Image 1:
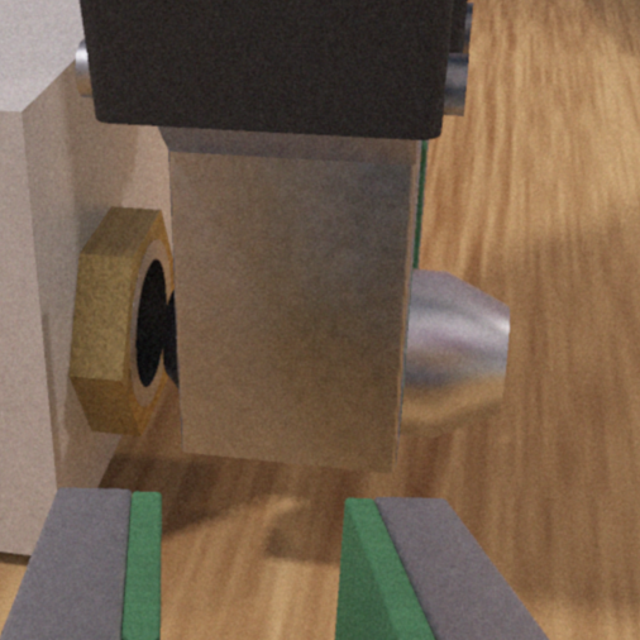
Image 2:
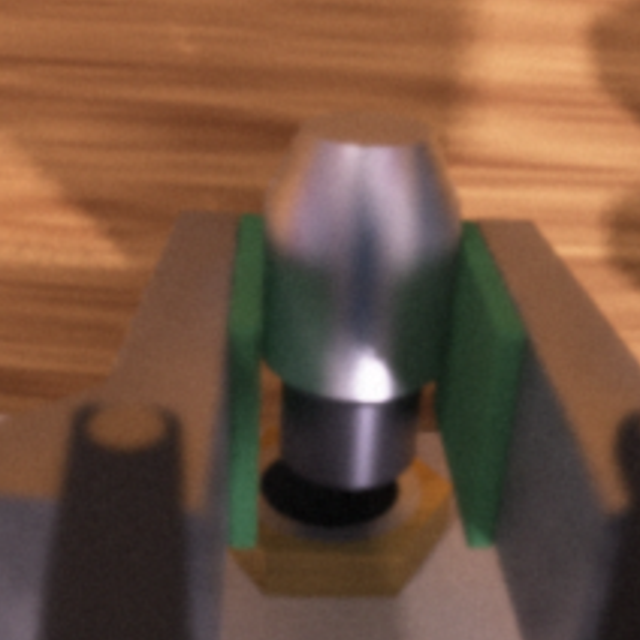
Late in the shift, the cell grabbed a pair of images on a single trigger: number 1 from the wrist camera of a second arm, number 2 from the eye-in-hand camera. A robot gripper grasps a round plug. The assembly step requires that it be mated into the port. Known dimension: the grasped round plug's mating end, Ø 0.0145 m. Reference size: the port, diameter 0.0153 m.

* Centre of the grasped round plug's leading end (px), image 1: (172, 331)
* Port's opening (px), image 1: (151, 323)
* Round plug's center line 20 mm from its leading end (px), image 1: (344, 346)
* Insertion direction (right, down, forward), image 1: [-0.98, -0.09, 0.19]
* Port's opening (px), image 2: (329, 485)
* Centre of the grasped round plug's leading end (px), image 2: (346, 464)
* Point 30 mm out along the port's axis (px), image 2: (344, 232)
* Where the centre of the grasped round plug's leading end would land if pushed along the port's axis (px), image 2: (344, 486)
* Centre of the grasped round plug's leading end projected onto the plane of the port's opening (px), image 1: (148, 329)

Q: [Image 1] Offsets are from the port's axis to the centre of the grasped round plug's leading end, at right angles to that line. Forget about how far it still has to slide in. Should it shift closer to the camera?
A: No

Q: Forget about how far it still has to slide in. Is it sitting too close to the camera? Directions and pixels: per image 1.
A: Yes

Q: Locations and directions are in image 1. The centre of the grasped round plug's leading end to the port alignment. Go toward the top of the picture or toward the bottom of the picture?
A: Up

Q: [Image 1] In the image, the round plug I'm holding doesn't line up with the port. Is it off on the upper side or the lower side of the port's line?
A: lower

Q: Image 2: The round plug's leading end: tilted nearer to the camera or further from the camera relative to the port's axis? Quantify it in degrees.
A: 0°

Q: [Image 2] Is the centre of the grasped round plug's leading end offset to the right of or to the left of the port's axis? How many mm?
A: 1.6 mm right

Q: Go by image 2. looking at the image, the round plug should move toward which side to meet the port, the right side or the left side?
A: the left side
